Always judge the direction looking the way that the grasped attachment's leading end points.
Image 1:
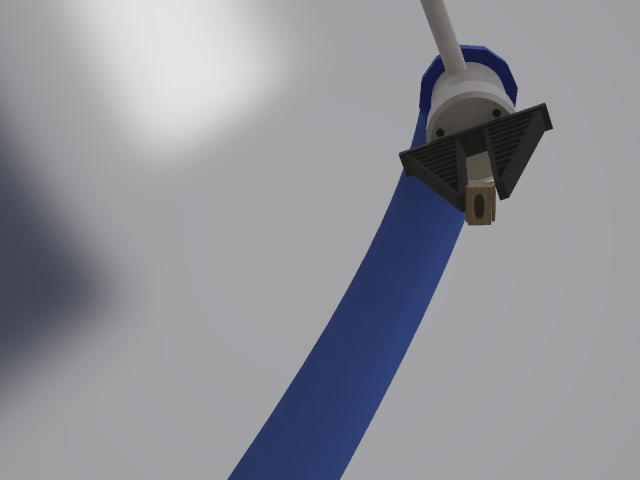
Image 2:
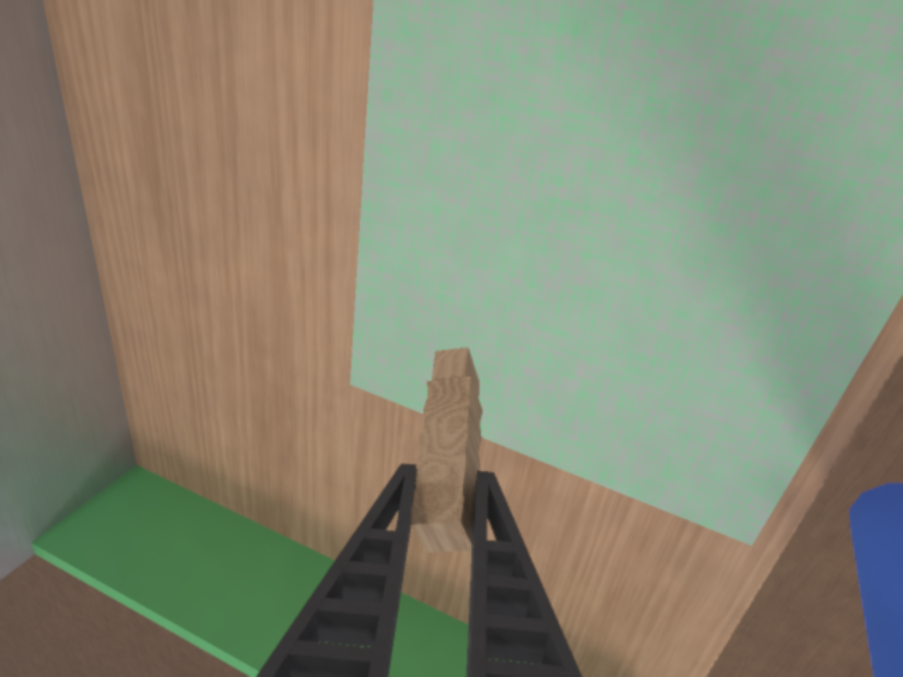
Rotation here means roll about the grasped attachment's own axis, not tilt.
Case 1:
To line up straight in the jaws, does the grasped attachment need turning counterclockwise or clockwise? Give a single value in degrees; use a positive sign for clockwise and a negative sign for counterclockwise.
17
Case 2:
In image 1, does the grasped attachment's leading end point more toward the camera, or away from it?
toward
